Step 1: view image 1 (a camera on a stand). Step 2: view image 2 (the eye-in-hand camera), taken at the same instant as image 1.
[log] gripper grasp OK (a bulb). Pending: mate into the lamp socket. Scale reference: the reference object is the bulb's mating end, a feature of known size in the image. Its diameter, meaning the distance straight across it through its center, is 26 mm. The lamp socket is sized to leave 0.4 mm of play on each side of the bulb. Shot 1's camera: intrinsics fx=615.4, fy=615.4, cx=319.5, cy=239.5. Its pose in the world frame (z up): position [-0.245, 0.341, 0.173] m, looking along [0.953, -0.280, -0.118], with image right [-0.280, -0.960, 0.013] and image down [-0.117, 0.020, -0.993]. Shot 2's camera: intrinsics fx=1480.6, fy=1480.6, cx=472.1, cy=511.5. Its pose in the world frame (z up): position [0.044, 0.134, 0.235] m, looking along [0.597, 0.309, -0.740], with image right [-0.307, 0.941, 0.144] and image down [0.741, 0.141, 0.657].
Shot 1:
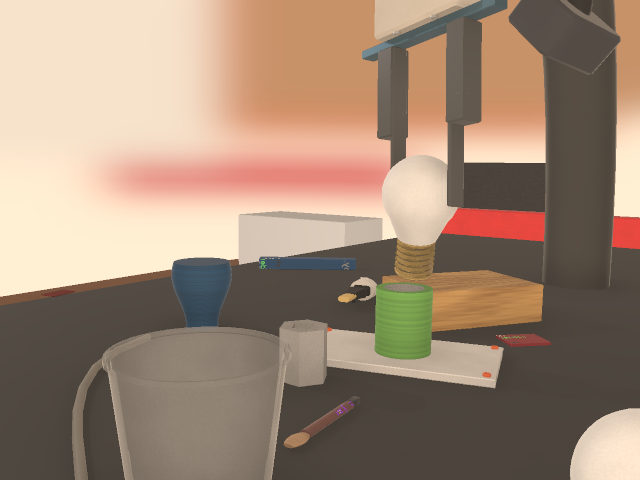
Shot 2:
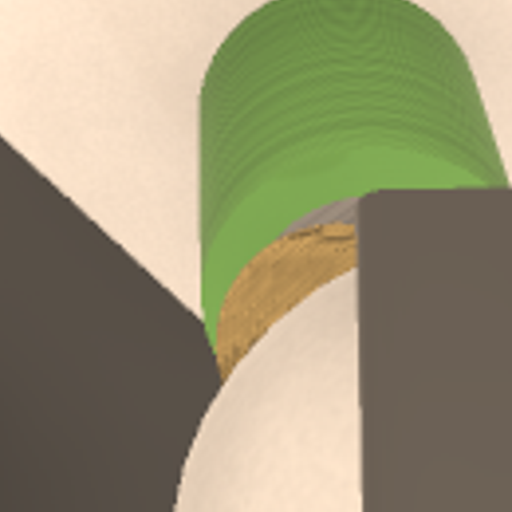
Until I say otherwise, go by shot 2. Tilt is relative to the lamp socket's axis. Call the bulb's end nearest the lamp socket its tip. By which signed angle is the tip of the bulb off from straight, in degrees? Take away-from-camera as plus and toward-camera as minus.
+15°

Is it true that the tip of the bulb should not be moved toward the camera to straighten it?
No

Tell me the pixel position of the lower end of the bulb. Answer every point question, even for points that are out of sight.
(331, 337)

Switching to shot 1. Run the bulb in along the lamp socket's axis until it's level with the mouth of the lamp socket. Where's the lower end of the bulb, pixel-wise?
(412, 287)

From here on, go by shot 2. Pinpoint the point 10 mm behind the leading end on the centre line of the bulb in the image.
(354, 367)

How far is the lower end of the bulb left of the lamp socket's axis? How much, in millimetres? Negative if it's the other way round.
5

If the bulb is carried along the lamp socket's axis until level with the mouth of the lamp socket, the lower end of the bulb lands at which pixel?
(324, 283)

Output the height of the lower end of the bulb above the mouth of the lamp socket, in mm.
11 mm

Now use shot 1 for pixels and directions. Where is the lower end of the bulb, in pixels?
(413, 272)

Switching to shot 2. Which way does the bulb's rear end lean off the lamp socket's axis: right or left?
Right

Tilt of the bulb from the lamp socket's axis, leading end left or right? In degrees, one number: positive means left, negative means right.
11

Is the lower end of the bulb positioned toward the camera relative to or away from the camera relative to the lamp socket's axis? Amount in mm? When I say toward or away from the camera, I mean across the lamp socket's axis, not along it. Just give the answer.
Toward, 3 mm

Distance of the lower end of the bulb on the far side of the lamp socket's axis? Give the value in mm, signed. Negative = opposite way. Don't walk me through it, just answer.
-3

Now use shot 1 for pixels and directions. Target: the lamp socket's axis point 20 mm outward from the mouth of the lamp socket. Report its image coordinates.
(405, 258)

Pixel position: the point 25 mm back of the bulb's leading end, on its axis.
(416, 238)

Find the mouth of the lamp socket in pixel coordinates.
(404, 287)

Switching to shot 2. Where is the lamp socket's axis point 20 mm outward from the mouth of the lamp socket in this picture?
(389, 407)

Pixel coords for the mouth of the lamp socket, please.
(371, 300)
